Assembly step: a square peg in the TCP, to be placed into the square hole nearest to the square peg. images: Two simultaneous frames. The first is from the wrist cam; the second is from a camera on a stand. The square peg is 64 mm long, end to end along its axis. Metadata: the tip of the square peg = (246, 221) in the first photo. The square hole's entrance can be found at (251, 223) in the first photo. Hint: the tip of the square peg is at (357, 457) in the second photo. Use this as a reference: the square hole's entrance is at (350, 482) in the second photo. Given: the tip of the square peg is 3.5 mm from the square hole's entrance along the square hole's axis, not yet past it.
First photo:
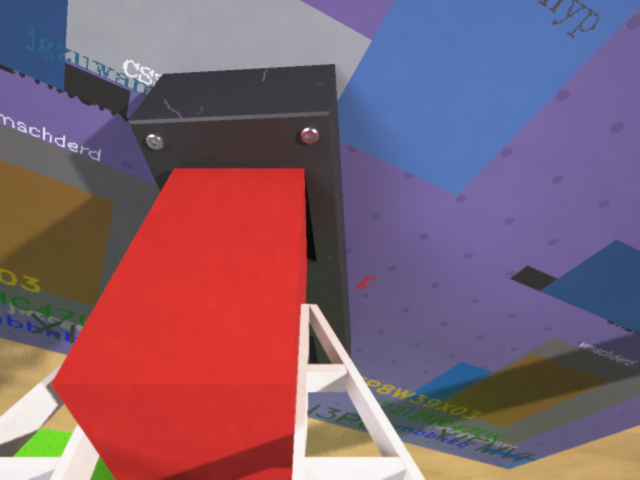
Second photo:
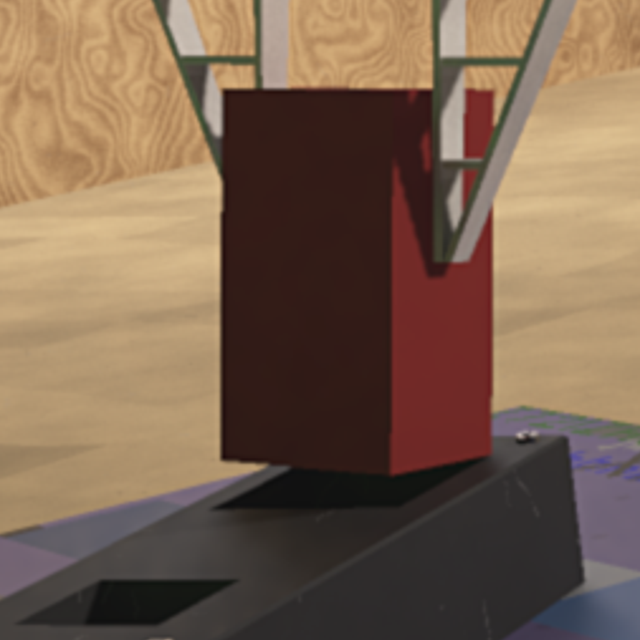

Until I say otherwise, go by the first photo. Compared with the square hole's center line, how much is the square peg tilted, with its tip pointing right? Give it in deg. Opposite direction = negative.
-1
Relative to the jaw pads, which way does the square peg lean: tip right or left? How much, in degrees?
0 deg
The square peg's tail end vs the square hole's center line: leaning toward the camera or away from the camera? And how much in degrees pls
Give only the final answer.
toward, 8 deg
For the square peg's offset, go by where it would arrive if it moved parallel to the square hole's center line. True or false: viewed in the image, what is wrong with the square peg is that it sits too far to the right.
False
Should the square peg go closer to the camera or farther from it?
Farther
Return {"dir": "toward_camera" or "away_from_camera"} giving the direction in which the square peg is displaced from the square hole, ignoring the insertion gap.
{"dir": "toward_camera"}
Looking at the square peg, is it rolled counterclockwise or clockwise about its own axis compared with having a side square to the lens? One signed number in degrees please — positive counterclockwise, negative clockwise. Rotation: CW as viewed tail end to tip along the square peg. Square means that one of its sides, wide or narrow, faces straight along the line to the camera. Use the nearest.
17
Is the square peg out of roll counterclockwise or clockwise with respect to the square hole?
clockwise
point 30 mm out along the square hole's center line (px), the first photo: (230, 304)
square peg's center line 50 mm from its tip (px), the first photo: (210, 369)
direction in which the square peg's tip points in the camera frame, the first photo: [0.00, -0.61, 0.79]
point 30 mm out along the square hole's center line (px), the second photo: (330, 313)
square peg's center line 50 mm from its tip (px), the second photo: (359, 171)
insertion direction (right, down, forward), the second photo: [0.12, 0.99, 0.11]
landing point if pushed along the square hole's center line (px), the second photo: (359, 477)
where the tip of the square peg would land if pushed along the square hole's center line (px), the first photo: (248, 213)
